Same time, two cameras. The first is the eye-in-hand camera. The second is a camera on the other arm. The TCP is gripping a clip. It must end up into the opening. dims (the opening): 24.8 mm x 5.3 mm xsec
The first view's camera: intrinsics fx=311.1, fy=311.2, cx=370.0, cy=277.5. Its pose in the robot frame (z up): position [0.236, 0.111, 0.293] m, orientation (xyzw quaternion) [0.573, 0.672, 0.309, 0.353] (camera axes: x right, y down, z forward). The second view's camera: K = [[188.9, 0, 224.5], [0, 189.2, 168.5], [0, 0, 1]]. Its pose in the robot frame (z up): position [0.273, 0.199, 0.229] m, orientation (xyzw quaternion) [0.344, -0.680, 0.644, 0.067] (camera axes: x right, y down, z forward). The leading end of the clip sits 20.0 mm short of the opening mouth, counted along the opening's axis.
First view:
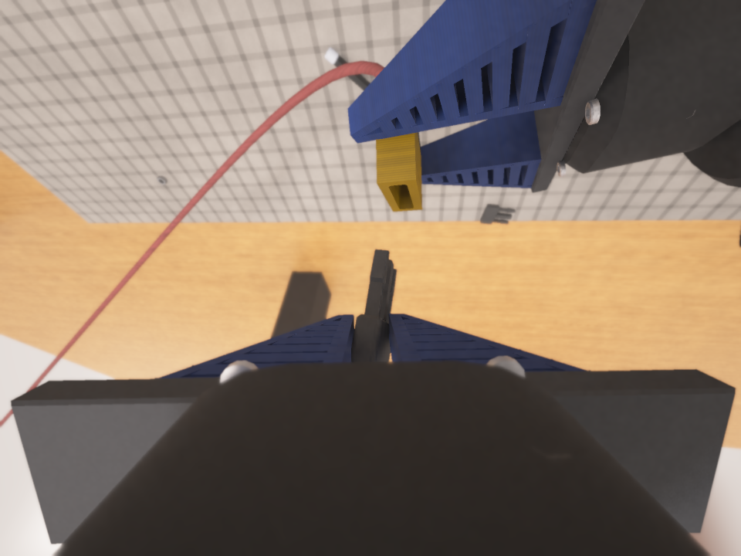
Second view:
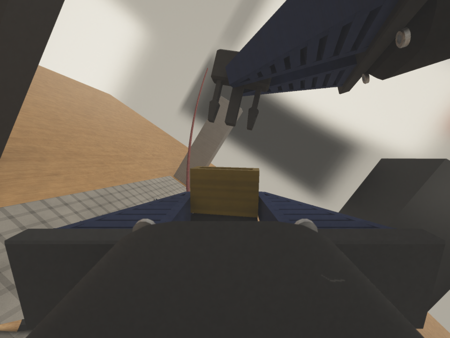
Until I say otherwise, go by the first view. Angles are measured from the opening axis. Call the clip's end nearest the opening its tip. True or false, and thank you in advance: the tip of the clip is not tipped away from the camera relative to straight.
False
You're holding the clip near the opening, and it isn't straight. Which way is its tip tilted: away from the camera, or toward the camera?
away
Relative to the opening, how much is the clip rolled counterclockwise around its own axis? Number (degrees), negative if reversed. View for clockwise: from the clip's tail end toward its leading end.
-1
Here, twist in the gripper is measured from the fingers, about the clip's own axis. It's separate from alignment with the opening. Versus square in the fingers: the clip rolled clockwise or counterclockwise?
Counterclockwise
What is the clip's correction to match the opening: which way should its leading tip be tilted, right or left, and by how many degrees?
Left, 9 degrees
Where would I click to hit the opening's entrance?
(402, 198)
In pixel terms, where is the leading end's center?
(387, 260)
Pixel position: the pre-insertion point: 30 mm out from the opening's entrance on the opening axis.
(405, 291)
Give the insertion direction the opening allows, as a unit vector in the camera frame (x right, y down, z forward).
[-0.02, -1.00, 0.06]
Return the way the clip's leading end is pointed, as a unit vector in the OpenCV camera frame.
[0.16, -0.96, 0.22]
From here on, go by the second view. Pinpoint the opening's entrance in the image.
(225, 168)
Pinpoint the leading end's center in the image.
(229, 125)
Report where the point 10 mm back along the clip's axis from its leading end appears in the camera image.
(234, 104)
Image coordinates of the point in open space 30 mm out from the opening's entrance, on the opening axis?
(226, 100)
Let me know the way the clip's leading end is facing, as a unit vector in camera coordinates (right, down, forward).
[-0.23, 0.97, 0.01]
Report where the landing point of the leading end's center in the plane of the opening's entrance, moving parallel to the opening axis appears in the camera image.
(229, 167)
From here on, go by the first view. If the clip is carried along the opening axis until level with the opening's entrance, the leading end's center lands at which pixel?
(385, 199)
